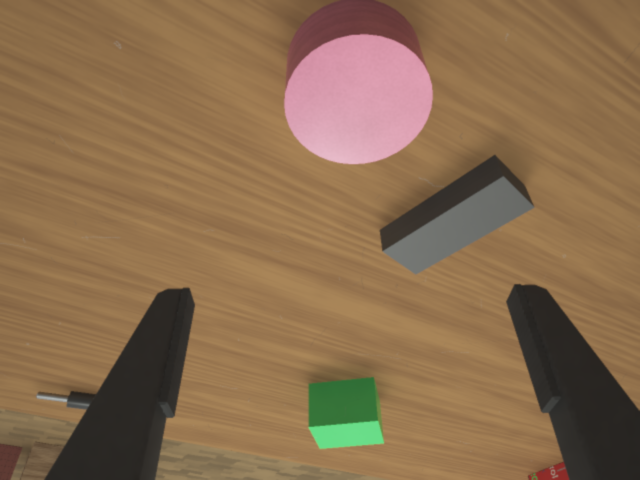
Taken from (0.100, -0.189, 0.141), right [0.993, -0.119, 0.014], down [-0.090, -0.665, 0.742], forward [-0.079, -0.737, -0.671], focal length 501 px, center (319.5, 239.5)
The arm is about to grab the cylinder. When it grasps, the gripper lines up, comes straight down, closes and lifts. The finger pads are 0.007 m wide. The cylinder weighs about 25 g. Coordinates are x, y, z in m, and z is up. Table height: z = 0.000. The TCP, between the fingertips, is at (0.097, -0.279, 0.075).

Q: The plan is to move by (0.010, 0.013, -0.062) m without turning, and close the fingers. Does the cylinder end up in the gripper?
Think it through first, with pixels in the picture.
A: Open fingertips: (247, 86) and (494, 84)
Their height above the table: 0.013 m
Way in: clear.
The fingers overlap it by 0.008 m from their tips.
Width at the pads: 0.040 m
Once gripped, the pads press on it head-on.
Weight: about 25 g
Center of mass: (355, 85), 0.002 m horizontally from the middle of where it's gripped
The pads can hold that.
Answer: Yes.

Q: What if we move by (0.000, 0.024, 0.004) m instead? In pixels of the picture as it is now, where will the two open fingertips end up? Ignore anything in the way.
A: (148, 238) and (536, 234)

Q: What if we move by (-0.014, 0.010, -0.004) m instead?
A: (118, 257) and (444, 254)

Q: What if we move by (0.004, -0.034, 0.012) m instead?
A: (243, 410) and (518, 406)

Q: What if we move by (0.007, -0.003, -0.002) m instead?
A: (230, 293) and (537, 289)

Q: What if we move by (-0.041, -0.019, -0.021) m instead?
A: (85, 284) and (332, 281)

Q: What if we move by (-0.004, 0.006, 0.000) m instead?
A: (167, 281) and (495, 278)

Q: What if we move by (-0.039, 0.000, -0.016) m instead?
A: (49, 255) and (331, 252)
